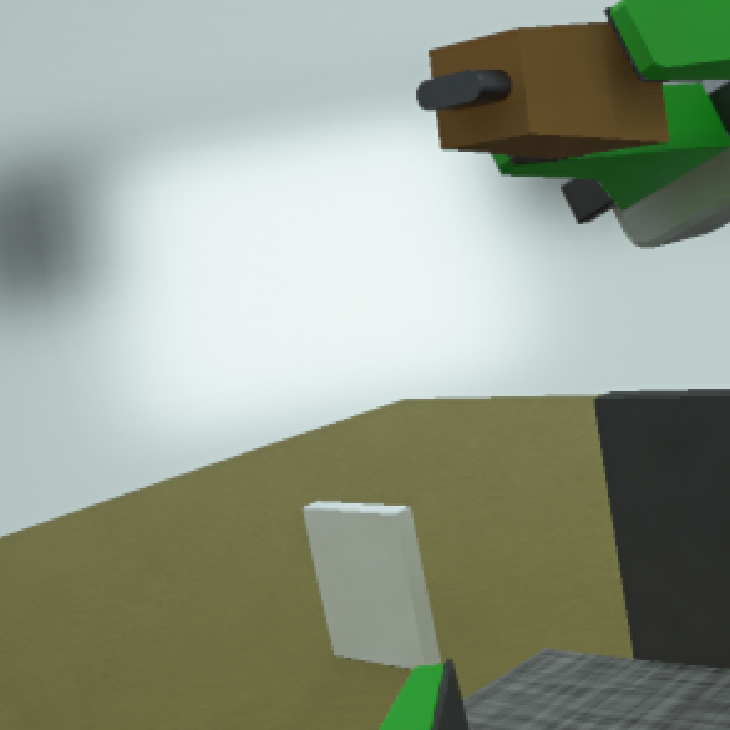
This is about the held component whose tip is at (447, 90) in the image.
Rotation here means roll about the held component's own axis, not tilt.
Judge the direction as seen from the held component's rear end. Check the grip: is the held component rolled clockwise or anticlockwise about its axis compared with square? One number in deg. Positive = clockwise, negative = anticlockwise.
-21

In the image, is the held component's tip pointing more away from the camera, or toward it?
toward

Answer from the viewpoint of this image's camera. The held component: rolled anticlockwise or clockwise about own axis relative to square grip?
clockwise
